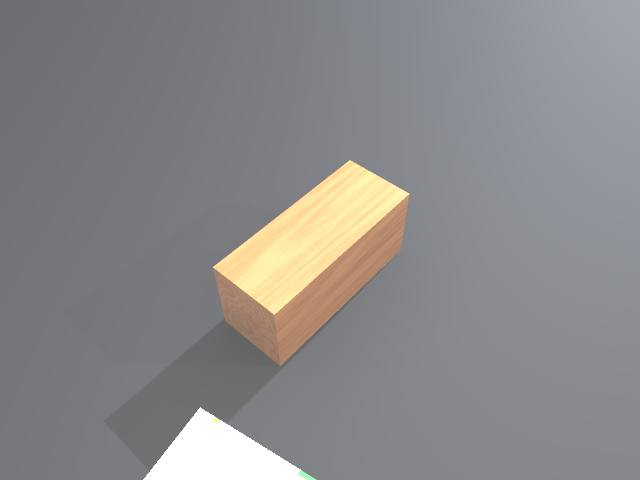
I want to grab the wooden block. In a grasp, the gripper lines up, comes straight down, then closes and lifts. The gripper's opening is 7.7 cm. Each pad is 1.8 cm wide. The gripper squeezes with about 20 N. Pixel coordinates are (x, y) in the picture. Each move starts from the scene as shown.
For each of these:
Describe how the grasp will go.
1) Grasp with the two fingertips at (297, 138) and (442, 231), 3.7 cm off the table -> The fingers miss it, and close on air.
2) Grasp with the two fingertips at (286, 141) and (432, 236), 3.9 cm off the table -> The fingers miss it, and close on air.
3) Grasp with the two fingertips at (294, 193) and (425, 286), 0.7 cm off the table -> It's held firmly, and lifts cleanly.
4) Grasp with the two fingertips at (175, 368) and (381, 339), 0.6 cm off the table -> It slips out as the fingers close.
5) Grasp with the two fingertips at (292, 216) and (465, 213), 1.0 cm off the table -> It slips out as the fingers close.
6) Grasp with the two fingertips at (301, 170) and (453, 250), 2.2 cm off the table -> It's held firmly, and lifts cleanly.
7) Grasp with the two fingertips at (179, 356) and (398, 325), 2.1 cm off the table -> A finger catches its edge, and pushes it aside.
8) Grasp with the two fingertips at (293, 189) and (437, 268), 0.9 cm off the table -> It's held firmly, and lifts cleanly.
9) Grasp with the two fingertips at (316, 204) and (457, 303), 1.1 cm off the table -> It's held firmly, and lifts cleanly.
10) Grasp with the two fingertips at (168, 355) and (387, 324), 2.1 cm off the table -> It slips out as the fingers close.
